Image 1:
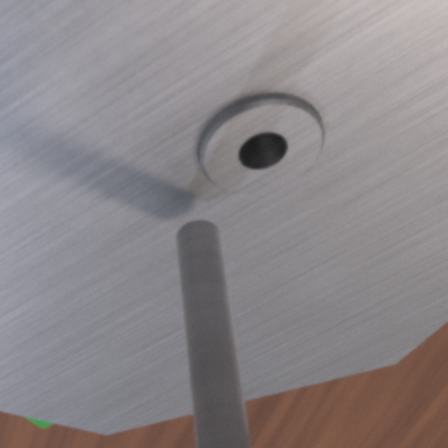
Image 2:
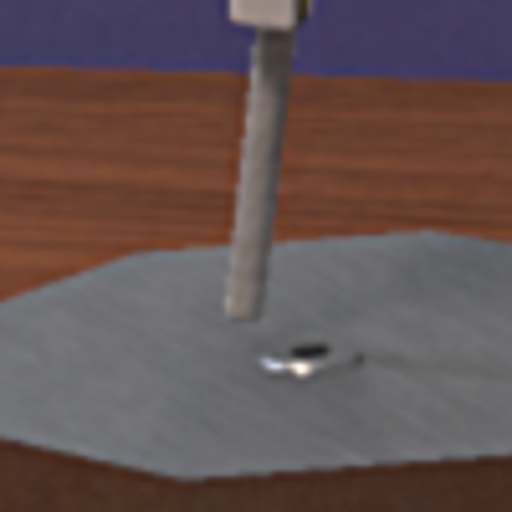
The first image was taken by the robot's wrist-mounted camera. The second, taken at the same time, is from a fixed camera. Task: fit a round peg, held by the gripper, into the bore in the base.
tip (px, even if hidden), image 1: (197, 233)
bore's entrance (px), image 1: (263, 151)
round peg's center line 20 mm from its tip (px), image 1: (212, 356)
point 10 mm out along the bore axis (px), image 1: (283, 218)
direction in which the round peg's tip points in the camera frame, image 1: [-0.03, -0.73, 0.68]
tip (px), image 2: (243, 320)
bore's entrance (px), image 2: (310, 351)
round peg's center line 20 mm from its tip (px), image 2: (260, 172)
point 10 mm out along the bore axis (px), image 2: (306, 277)
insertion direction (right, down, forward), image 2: [0.07, 0.98, 0.16]
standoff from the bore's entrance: 2.2 mm
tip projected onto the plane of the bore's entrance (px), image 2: (244, 336)
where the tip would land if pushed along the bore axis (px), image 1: (194, 219)
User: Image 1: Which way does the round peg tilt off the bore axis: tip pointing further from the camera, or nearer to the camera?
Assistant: further
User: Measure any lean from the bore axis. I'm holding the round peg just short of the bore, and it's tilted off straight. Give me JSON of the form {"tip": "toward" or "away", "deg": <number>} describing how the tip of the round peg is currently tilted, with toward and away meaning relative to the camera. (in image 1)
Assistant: {"tip": "away", "deg": 11}
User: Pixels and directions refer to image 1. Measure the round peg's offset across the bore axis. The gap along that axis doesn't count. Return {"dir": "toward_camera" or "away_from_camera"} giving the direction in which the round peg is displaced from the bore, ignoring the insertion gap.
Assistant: {"dir": "away_from_camera"}
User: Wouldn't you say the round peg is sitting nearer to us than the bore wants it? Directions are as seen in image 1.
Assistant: No
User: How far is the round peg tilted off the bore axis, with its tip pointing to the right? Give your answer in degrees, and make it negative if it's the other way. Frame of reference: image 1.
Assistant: 4
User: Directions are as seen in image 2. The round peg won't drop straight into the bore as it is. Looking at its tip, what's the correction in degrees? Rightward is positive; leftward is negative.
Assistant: +10°
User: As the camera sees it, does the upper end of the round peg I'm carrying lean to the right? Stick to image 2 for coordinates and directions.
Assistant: Yes
